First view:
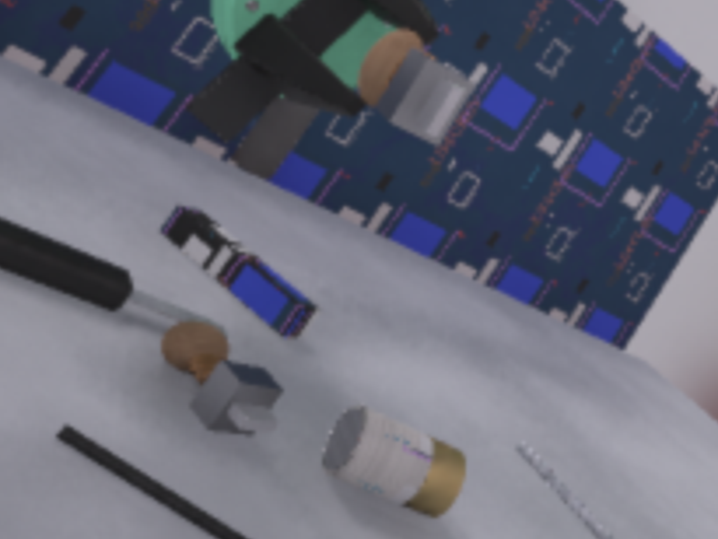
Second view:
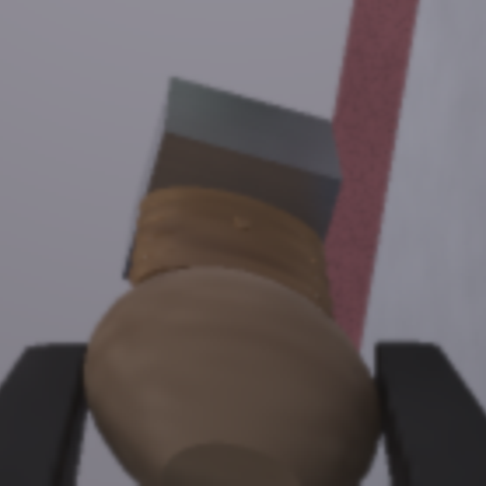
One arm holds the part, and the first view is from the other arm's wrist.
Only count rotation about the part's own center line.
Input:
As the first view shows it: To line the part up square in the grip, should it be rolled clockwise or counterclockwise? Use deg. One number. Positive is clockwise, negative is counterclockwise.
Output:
+16

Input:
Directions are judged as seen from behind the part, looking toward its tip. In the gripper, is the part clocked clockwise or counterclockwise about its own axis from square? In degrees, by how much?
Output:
Clockwise, 16°
